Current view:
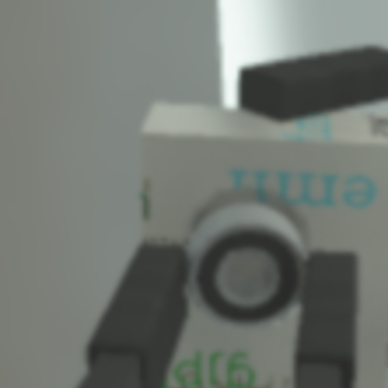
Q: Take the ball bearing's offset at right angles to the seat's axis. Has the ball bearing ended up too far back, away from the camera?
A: No
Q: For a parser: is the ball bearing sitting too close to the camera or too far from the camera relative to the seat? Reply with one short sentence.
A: It is too close to the camera.
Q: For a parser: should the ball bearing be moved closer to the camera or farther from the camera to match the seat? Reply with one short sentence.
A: It should be moved farther from the camera.
